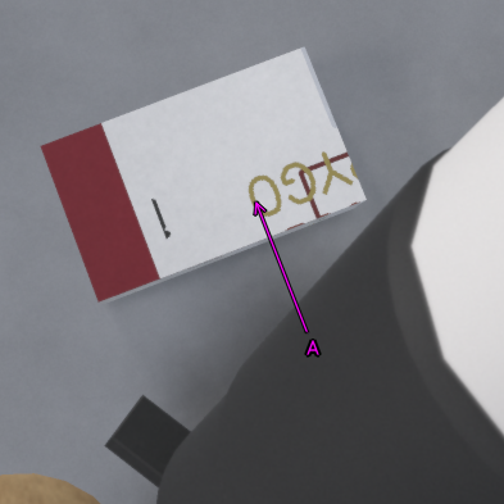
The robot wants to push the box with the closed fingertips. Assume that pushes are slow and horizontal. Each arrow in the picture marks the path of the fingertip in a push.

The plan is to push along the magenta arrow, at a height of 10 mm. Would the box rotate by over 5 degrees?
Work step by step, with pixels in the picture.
The push goes from (306, 331) to (256, 203).
In the picture, it goes mostly up.
The center of mass is at (202, 178).
The push's line passes right of the center of mass.
Pushing up, right of the center of mass, turns it counterclockwise.
Answer: Yes
